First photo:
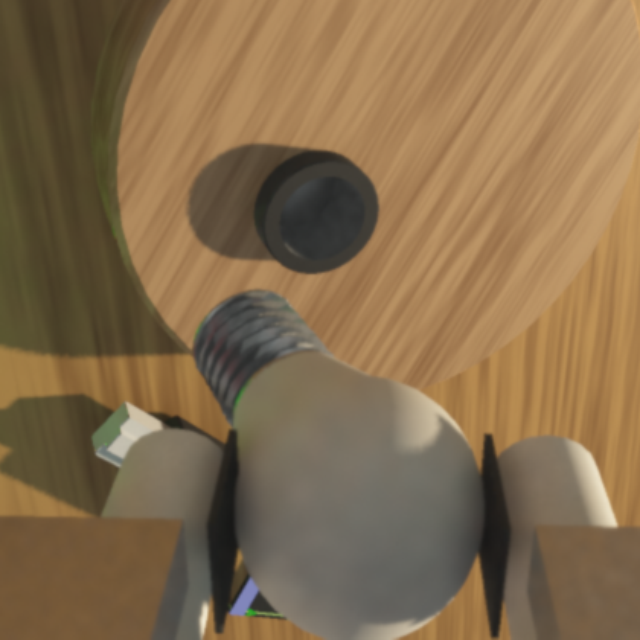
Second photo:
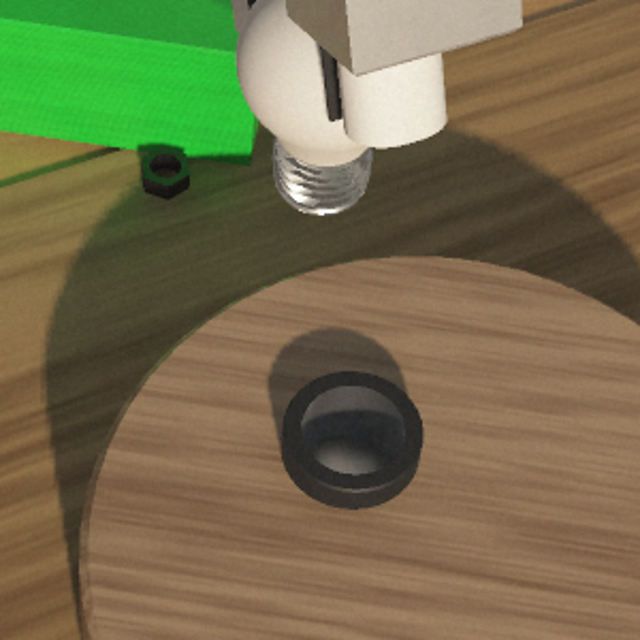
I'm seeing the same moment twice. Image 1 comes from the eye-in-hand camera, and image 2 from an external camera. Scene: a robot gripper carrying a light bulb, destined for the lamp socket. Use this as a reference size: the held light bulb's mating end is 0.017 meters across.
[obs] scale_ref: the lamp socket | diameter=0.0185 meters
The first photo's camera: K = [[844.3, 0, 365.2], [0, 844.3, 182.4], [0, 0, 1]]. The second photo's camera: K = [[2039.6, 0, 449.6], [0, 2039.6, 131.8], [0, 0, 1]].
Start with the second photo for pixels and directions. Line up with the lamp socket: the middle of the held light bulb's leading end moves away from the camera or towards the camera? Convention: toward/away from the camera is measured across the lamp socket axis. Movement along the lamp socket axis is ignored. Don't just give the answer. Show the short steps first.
The second photo: leading end at (321, 175), lamp socket at (353, 429)
The first photo: leading end at (243, 334), lamp socket at (323, 219)
Let g be the gap along the axis, d the offset away from the second photo's camera, and s the offset to the right in the second photo
s ≈ -11.7 mm
In the second photo it looks 41.8 mm out along the axis: 0.54 g + 0.84 d + 0.02 s = 41.8
In the first photo it looks 4.9 mm out along the axis: 0.54 g - 0.78 d - 0.32 s = 4.9
Solving: g = 38.6 mm, d = 25.2 mm
Final answer: Towards

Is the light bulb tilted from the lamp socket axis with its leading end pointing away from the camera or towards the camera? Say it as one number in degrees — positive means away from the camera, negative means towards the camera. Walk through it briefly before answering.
If it were straight, the light bulb would be seen about 39° from end-on
It's seen about 31° from end-on
Its back end leans 39 - 31 = 8° towards the camera, so its leading end points away from the camera
Final answer: 8
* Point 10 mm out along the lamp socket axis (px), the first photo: (341, 239)
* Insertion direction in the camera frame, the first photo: [-0.40, -0.36, 0.84]
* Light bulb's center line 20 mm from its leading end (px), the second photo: (325, 112)
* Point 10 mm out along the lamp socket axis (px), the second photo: (358, 398)
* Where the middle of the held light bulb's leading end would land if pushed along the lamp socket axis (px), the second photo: (305, 306)
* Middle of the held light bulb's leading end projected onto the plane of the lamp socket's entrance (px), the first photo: (186, 228)

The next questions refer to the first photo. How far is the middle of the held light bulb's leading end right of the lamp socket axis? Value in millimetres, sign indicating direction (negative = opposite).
-27.6

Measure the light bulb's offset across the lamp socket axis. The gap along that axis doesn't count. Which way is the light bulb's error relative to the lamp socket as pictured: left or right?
Left
